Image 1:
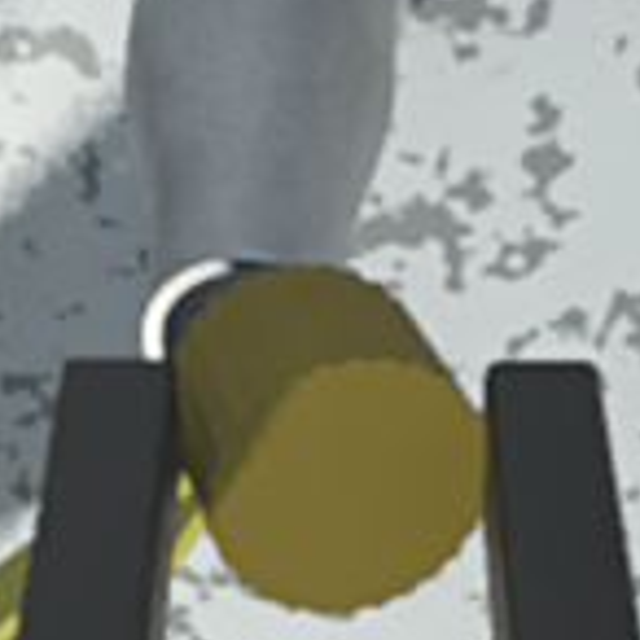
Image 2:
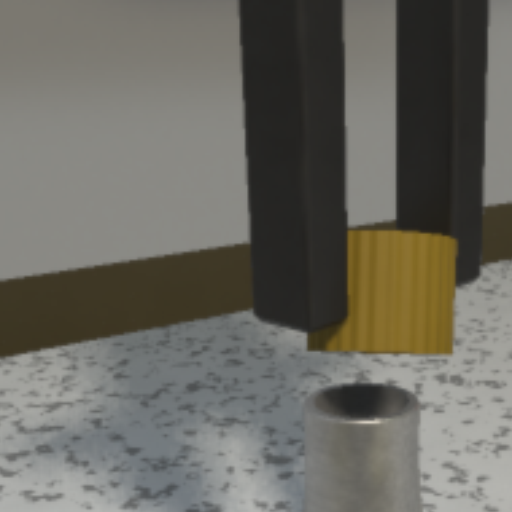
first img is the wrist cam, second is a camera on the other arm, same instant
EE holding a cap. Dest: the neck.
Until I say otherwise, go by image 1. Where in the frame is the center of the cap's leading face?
x=296, y=387

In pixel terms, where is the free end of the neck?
x=244, y=341

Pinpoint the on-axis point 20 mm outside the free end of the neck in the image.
x=235, y=495

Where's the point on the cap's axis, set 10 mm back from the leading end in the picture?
x=327, y=444

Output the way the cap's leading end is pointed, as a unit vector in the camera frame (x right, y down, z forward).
[-0.25, -0.50, 0.83]

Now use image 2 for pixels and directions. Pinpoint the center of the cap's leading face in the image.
x=379, y=353

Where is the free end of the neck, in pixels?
x=361, y=400

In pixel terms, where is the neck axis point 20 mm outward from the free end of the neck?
x=359, y=274

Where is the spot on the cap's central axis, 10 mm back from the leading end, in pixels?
x=381, y=288

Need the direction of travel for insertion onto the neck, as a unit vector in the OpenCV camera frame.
[0.03, 0.94, 0.33]

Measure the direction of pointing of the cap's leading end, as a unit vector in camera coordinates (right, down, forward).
[-0.03, 1.00, 0.03]

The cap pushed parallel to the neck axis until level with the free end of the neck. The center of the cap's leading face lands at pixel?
x=379, y=392

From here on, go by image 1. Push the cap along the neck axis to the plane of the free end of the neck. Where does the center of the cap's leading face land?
x=297, y=339

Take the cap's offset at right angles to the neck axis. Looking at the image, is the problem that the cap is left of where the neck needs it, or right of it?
It's right of it.

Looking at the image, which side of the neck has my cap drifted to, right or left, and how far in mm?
Right, 4.6 mm

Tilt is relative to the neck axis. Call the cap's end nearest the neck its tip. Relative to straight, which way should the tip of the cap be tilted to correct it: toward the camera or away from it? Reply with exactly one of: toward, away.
toward

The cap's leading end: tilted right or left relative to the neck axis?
Left

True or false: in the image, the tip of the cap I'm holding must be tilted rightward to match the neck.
True
